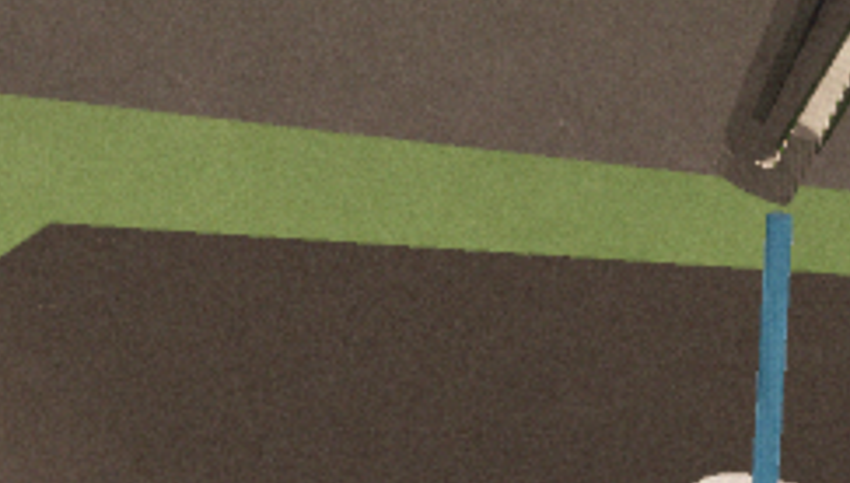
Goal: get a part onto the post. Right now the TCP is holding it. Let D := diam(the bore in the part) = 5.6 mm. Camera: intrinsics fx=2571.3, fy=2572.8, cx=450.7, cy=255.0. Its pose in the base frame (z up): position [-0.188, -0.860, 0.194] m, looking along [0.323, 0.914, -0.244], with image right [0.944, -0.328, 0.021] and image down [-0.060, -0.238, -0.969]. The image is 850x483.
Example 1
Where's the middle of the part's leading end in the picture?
(751, 185)
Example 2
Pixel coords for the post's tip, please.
(779, 215)
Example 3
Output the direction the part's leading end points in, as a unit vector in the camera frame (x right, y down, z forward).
[-0.41, 0.87, 0.27]
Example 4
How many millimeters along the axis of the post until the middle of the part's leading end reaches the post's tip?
5.7 mm
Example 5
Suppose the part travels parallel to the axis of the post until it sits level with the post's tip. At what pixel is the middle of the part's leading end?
(750, 213)
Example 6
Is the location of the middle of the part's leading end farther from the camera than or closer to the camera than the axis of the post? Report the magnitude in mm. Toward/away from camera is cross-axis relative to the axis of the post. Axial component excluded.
Can't tell exactly from this view: somewhere between 3.0 mm closer and 10.0 mm farther. I'd look again from closer, or from another side.
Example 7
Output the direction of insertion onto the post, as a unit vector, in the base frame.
[0.00, 0.00, -1.00]
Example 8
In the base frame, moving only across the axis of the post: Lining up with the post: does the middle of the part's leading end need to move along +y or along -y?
-y
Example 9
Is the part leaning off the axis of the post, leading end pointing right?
no
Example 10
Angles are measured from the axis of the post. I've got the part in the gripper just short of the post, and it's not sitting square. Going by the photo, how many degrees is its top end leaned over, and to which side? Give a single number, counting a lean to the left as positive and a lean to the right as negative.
-23°
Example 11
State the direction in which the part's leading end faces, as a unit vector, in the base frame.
[-0.35, 0.18, -0.92]
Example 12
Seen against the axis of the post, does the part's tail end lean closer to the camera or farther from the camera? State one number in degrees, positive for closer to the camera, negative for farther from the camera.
0
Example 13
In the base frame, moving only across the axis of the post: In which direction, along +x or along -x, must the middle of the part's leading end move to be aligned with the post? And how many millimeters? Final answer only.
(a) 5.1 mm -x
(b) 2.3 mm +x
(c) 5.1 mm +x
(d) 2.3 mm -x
c
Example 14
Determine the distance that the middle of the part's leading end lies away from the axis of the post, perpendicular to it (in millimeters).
5.9 mm
